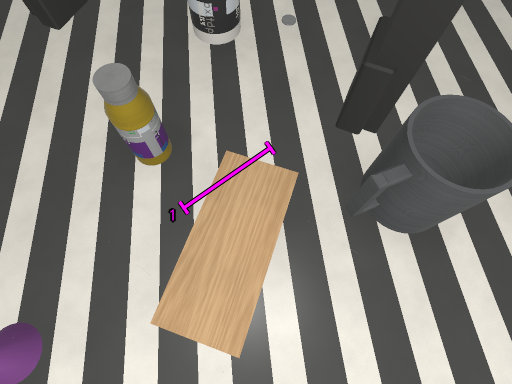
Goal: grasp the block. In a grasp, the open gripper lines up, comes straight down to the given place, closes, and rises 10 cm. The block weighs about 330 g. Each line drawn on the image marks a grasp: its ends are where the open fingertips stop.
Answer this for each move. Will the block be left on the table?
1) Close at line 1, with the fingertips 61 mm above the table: Yes
